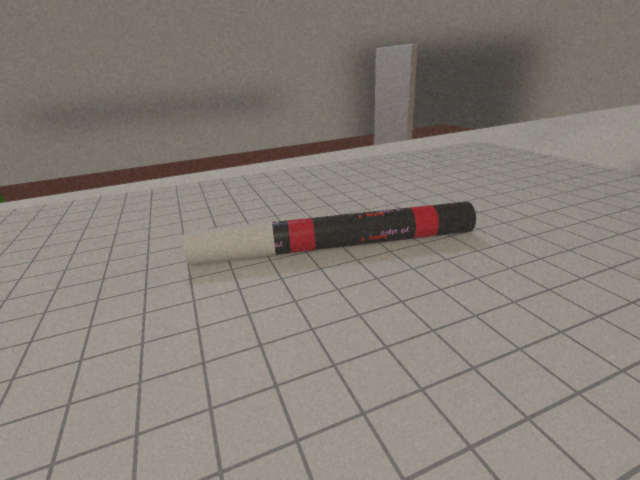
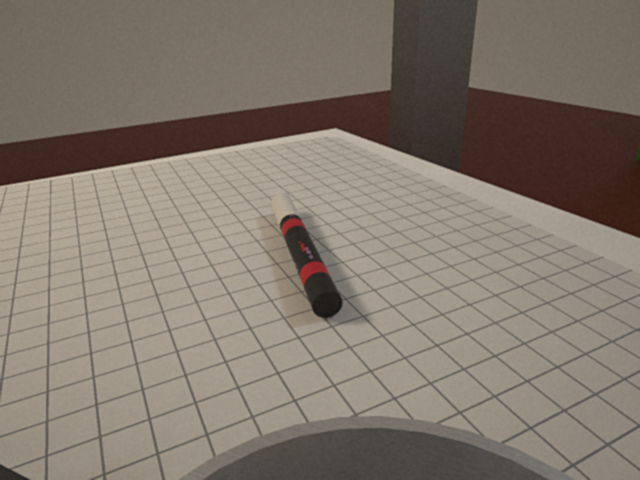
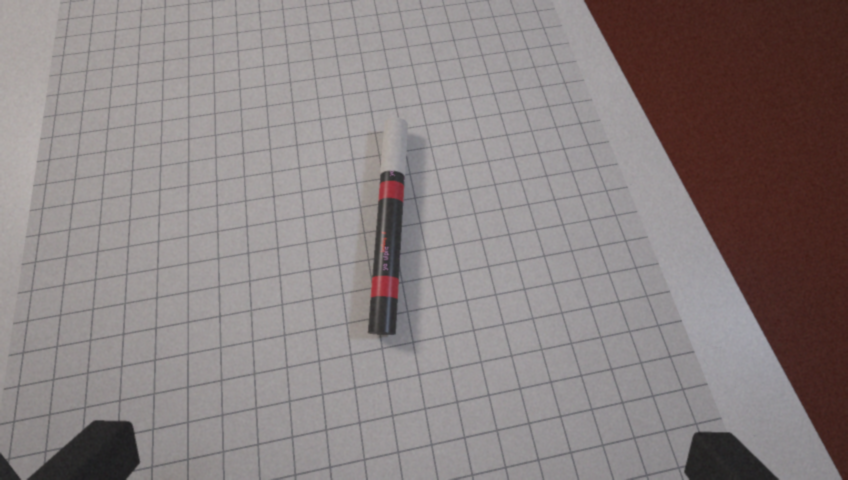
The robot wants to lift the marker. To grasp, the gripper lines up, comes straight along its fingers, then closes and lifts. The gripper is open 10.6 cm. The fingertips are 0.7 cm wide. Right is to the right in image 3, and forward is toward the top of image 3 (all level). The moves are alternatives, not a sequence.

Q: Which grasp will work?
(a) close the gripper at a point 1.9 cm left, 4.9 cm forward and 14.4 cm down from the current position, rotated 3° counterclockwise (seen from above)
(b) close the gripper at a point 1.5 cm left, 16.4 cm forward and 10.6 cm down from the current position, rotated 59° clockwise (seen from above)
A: (a)

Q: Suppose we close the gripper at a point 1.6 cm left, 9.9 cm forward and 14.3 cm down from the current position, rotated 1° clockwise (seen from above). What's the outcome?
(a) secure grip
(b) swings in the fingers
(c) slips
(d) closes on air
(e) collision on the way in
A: a

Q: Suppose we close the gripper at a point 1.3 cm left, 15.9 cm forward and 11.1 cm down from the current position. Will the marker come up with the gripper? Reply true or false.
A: false

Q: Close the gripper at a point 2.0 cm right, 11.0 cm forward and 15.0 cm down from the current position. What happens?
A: A finger hits the table on the way in.

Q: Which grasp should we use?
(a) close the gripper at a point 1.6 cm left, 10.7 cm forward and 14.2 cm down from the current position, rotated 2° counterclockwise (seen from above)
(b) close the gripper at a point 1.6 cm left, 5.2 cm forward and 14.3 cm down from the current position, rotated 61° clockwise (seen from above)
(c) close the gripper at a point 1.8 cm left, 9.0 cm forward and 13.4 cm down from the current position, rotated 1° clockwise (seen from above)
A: (a)
